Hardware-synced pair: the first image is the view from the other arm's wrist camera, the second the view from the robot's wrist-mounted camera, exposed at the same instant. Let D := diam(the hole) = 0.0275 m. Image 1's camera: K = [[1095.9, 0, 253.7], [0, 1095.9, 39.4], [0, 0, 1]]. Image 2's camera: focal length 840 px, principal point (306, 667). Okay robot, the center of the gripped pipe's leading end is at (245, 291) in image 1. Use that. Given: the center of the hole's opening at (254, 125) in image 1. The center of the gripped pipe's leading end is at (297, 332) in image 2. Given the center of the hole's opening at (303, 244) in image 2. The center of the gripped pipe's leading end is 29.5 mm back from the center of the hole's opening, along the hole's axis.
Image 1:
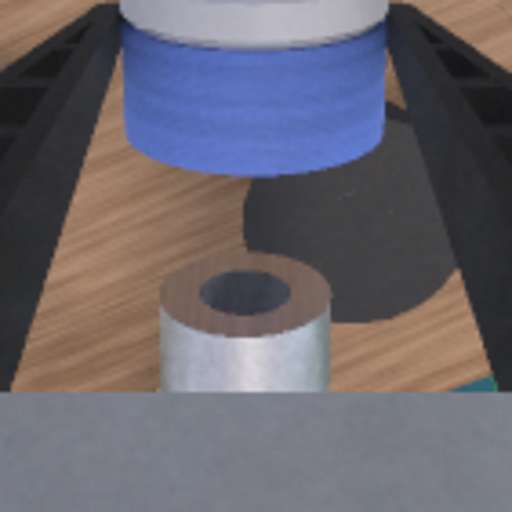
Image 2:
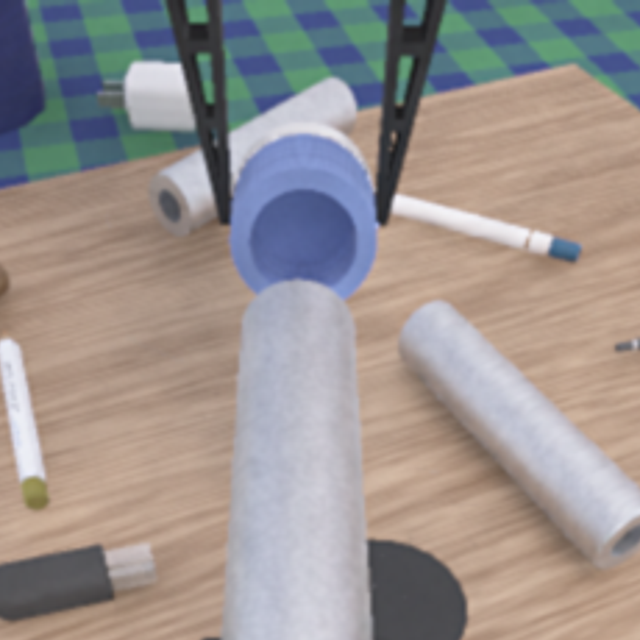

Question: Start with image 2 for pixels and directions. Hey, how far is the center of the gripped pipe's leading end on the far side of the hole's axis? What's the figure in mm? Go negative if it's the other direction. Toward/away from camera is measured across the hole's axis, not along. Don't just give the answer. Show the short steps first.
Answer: Image 2: tip at (297, 332), hole at (303, 244)
Image 1: tip at (245, 291), hole at (254, 125)
Let g be the gap along the axis, d the offset away from image 2's camera, and s the offset to the right in image 2
s ≈ -1.4 mm
In image 2 it looks 18.8 mm out along the axis: 0.49 g + 0.87 d + 0.01 s = 18.8
In image 1 it looks 26.0 mm out along the axis: 0.94 g - 0.35 d = 26.0
Solving: g = 29.5 mm, d = 5.0 mm
Answer: +5.0
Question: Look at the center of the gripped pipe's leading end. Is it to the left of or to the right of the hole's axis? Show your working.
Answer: Tip at (297, 332), hole at (303, 244)
Gap along the axis ≈ 29.5 mm
Pushed straight in, it lands at (298, 263)
Its miss has a component of 5.5 px left
Scale that way ≈ 3.91 px/mm
Offset = 5.5 / 3.91 = 1.4 mm
Answer: Left
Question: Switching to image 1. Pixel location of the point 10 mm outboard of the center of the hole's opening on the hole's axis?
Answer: (254, 189)
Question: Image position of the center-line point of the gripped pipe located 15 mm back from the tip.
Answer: (245, 376)
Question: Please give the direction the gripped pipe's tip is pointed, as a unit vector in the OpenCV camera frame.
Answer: [0.00, -0.96, -0.27]
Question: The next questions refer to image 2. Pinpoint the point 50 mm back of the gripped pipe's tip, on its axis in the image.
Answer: (297, 481)
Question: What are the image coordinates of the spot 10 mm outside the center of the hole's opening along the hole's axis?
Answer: (303, 267)
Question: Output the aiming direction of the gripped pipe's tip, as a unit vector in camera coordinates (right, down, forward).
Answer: [0.00, -0.83, 0.55]
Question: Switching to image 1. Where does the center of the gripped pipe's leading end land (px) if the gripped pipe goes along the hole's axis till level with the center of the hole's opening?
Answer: (244, 114)
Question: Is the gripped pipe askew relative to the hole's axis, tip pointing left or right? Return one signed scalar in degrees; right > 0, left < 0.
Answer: 0
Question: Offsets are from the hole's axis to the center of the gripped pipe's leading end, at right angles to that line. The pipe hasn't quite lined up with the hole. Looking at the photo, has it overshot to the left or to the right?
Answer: It has overshot to the left.
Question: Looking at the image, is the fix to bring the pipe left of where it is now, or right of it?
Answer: The fix is to bring it right.
